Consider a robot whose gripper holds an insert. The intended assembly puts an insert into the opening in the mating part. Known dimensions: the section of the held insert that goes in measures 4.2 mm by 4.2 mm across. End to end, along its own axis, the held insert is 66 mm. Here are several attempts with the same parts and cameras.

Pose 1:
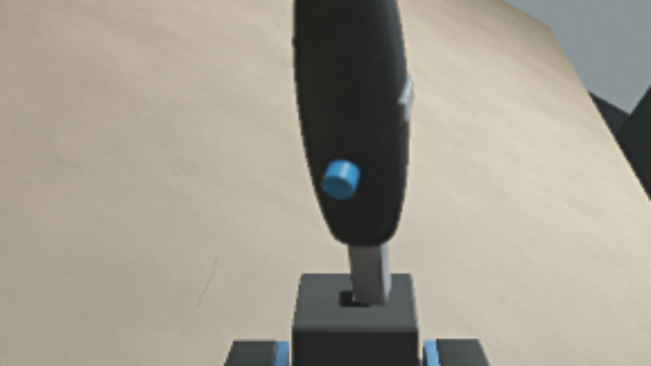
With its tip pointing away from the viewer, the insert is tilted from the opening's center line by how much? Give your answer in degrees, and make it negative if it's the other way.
+24

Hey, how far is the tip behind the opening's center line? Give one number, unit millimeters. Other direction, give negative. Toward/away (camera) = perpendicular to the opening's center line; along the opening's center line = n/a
-3.9

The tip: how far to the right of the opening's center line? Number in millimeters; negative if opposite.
+2.1

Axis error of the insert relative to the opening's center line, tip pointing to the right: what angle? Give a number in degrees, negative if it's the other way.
+4

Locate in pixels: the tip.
x=372, y=292

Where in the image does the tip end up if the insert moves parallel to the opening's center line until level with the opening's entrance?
x=372, y=312

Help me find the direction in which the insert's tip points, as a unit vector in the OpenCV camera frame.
[0.08, 0.79, 0.61]

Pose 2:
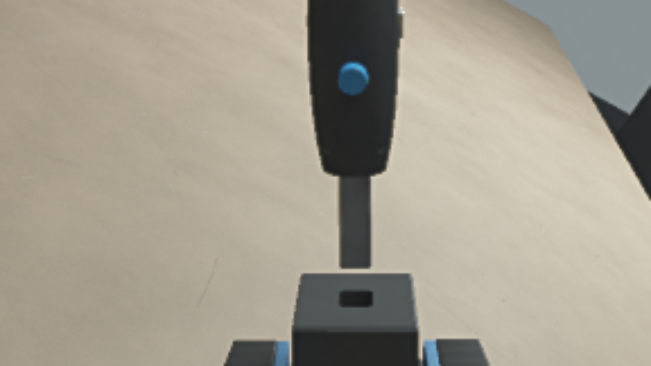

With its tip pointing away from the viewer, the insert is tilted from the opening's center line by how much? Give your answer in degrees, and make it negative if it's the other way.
0

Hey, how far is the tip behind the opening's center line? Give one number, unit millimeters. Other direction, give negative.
0.0

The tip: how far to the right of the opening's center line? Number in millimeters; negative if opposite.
0.0

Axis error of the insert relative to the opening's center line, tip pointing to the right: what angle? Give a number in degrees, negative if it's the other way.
0

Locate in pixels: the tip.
x=355, y=262

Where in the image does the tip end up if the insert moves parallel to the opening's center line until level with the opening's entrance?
x=355, y=298

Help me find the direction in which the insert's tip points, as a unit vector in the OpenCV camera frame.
[0.01, 0.97, 0.25]

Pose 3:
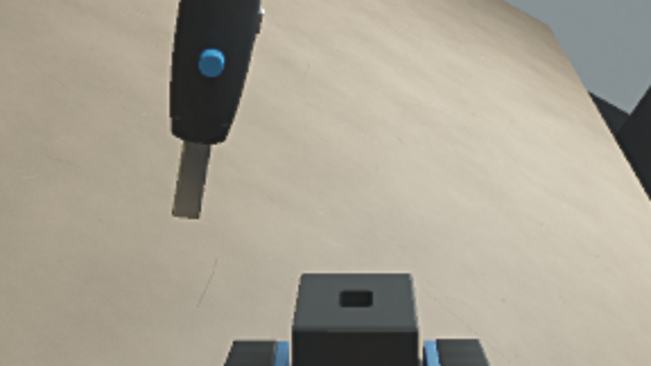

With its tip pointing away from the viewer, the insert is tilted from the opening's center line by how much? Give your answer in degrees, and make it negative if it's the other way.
+5

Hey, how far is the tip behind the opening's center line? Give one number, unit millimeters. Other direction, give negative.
+21.4

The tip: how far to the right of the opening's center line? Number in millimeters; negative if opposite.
-23.3

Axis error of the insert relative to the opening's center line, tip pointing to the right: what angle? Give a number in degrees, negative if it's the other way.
-12

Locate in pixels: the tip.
x=186, y=212

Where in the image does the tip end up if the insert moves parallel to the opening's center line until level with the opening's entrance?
x=187, y=242

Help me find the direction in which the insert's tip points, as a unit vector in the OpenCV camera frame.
[-0.20, 0.93, 0.31]

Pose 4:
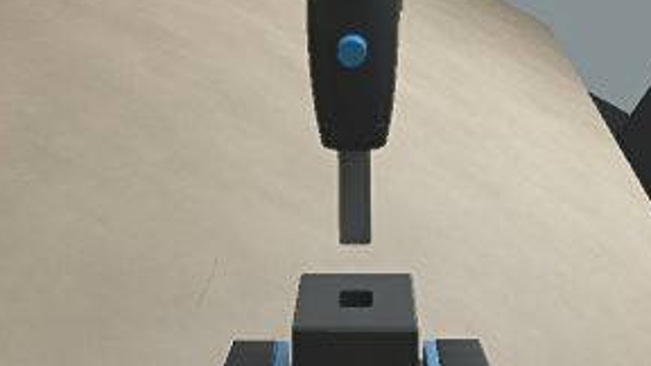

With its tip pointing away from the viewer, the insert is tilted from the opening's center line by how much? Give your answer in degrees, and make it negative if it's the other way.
0

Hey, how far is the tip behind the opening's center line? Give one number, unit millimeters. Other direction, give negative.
0.0

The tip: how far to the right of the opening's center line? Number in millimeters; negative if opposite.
0.0

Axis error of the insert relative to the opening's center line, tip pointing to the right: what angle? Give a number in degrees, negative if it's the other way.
0

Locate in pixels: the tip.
x=355, y=238

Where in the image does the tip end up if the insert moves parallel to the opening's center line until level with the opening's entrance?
x=355, y=298

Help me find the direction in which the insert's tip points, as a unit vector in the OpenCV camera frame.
[0.01, 0.97, 0.25]

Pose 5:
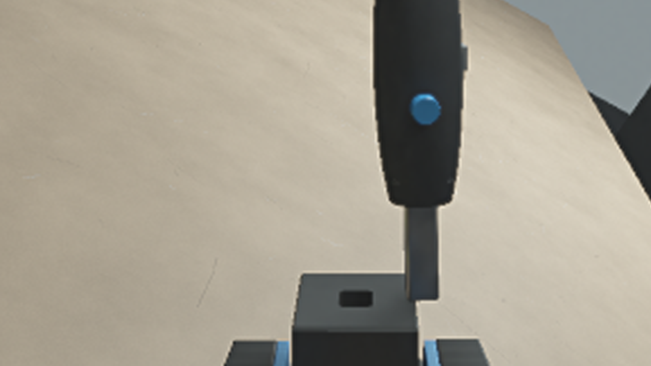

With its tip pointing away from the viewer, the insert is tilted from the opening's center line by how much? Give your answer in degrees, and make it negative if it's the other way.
-5

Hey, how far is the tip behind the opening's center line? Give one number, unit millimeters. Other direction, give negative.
+0.6

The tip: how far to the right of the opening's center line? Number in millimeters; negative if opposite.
+8.7

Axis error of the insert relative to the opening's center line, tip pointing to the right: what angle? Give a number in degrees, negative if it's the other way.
+1

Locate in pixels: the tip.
x=422, y=294

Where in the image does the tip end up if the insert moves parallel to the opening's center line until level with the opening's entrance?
x=422, y=297

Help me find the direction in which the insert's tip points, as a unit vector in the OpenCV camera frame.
[0.03, 0.99, 0.17]

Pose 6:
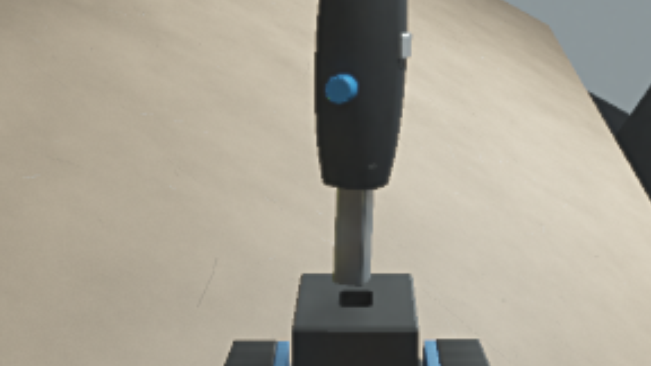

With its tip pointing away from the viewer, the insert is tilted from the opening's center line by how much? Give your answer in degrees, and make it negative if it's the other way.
-8

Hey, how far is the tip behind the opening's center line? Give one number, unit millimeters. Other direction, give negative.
+1.1

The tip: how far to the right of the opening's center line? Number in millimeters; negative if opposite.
-0.5

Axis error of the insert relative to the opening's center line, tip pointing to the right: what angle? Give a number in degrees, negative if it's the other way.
-3

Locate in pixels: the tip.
x=351, y=280

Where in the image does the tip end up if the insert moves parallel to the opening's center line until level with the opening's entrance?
x=351, y=294

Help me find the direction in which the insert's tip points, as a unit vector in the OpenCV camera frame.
[-0.04, 0.99, 0.11]

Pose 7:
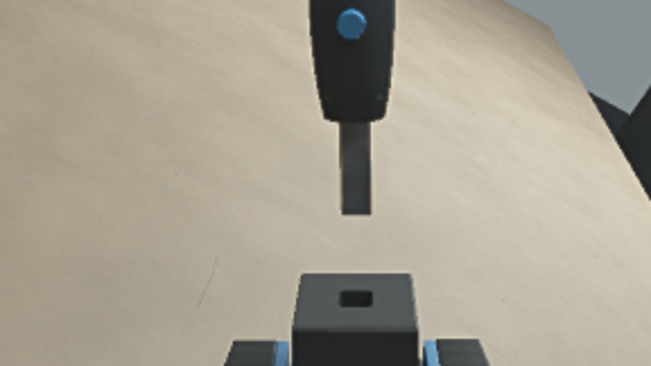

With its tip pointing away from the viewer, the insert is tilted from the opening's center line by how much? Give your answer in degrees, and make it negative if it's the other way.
-3

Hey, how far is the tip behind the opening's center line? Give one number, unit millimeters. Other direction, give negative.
+5.5

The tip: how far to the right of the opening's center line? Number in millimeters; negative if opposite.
+0.2

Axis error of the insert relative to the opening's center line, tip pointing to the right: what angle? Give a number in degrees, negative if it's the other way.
+1

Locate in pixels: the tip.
x=356, y=211

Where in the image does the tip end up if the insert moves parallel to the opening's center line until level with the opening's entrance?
x=357, y=279

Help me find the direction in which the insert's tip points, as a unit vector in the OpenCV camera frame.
[0.02, 0.98, 0.20]

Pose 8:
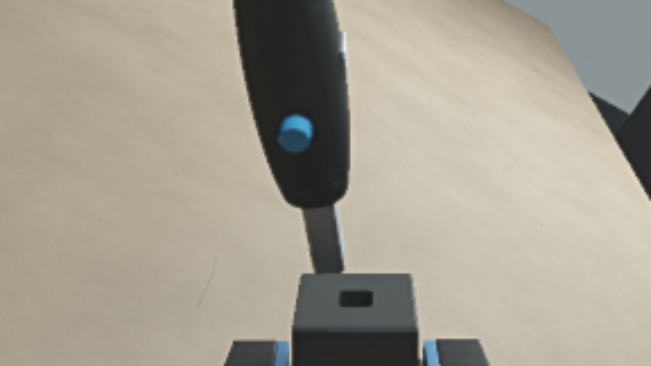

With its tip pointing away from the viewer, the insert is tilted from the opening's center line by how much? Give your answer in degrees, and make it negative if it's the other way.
+19

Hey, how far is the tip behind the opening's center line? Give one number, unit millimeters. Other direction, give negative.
+1.2

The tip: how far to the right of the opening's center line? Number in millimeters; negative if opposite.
-3.4

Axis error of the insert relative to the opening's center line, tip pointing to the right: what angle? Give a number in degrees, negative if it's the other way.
+6

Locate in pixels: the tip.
x=329, y=262

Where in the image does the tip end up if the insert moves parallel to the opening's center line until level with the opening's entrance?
x=330, y=294

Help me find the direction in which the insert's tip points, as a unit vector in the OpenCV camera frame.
[0.12, 0.83, 0.54]
